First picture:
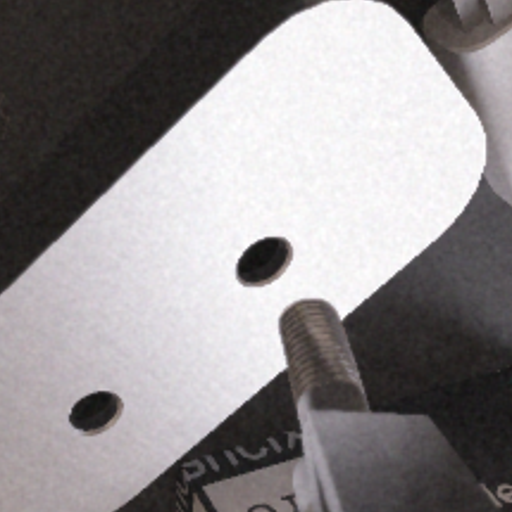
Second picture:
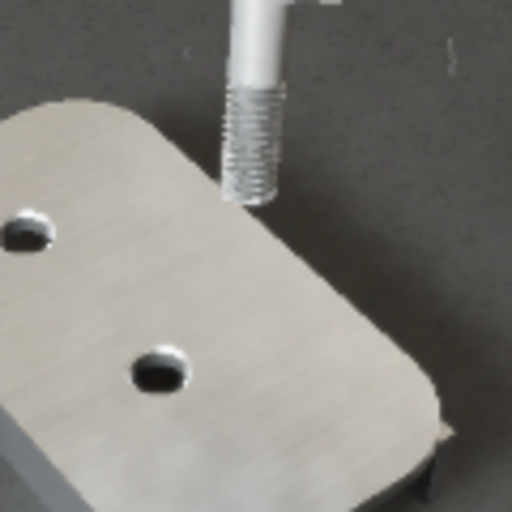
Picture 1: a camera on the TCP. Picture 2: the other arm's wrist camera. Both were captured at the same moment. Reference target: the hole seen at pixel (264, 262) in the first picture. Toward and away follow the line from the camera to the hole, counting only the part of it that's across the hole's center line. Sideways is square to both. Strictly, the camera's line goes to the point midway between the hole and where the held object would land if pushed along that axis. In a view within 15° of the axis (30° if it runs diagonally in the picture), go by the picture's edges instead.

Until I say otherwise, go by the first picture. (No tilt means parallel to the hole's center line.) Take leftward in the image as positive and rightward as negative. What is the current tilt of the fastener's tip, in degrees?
-15°
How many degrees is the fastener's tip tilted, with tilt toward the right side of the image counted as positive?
15°
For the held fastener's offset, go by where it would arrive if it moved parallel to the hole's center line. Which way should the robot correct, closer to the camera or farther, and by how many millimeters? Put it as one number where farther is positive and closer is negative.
+15.0 mm
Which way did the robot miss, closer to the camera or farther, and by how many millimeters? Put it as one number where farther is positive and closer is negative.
-15.0 mm
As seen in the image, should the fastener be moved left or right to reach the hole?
Right
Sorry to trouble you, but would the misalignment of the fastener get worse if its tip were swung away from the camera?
Yes
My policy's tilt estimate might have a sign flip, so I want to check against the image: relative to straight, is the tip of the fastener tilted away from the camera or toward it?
The tip is tilted away from the camera.
